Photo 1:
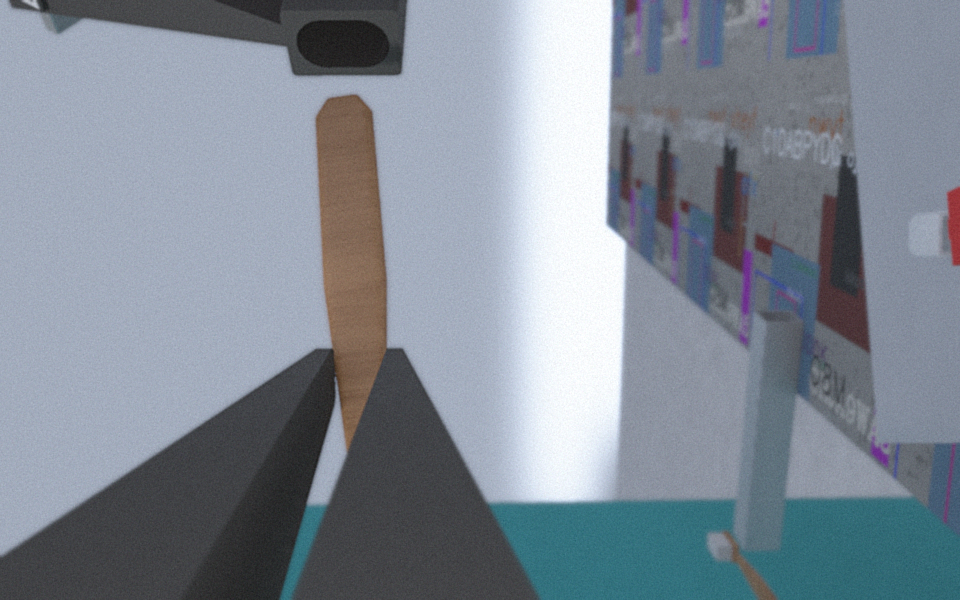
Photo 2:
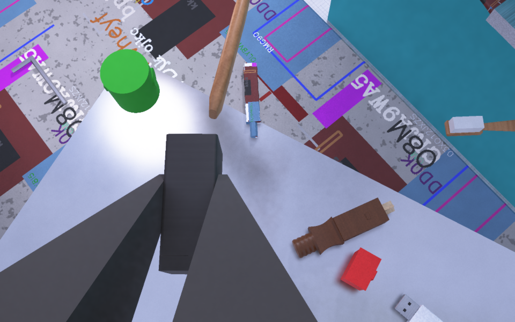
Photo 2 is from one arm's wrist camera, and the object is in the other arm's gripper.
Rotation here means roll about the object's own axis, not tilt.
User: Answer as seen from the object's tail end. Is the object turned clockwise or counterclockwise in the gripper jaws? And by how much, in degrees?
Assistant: Counterclockwise, 4°
